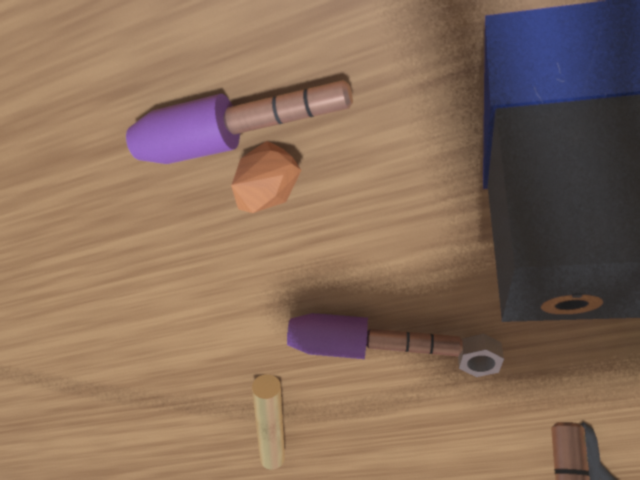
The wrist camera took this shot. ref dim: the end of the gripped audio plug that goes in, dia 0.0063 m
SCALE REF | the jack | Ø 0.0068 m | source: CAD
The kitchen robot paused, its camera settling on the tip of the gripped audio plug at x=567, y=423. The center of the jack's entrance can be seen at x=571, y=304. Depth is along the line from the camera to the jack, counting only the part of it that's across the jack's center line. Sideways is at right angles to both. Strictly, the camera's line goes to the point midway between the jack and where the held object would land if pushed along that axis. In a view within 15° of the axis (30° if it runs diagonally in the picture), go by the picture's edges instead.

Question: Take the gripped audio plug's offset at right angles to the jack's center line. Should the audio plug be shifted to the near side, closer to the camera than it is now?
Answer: Yes
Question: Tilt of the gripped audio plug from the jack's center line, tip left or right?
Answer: Right
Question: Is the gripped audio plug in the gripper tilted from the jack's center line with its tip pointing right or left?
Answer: Right
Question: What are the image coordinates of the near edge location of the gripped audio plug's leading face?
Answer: x=566, y=421
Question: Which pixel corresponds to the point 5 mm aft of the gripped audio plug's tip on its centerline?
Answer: x=569, y=449
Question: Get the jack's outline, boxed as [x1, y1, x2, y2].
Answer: [554, 299, 588, 310]
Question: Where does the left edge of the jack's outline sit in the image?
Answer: x=554, y=306
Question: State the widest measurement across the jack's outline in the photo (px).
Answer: 35 px
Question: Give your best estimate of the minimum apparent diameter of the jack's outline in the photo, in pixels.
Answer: 10 px
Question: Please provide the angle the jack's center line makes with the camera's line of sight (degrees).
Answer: 72 degrees
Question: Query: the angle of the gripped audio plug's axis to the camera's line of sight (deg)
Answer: 82 degrees
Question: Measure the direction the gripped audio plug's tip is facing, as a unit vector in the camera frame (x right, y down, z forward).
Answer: [0.08, -0.91, 0.40]
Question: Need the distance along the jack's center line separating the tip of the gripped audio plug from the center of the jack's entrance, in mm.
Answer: 23.0 mm
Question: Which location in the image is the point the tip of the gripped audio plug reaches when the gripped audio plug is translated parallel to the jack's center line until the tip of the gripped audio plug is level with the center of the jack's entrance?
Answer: x=551, y=316
